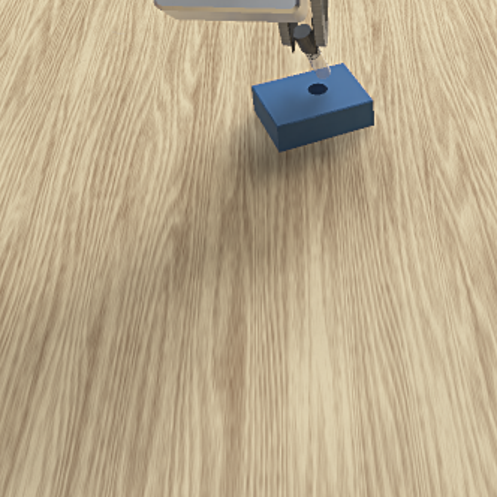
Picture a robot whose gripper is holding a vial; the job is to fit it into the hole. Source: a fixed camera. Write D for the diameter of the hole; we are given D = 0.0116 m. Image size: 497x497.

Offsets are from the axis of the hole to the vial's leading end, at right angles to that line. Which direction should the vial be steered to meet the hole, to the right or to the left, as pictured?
It should be steered to the left.
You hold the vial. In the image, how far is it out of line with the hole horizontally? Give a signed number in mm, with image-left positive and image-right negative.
-4.2 mm
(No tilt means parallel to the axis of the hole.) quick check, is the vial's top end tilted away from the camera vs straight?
no
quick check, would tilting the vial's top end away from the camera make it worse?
no
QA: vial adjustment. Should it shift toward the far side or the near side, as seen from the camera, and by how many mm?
Far side, 2.7 mm
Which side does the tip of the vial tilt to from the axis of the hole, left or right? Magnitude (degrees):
right, 17°
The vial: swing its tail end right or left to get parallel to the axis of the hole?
right
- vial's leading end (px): (324, 73)
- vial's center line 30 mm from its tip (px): (305, 39)
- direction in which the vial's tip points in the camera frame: [0.22, 0.55, 0.81]
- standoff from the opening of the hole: 12.5 mm
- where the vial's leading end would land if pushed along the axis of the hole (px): (325, 91)
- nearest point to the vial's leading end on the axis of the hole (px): (316, 71)
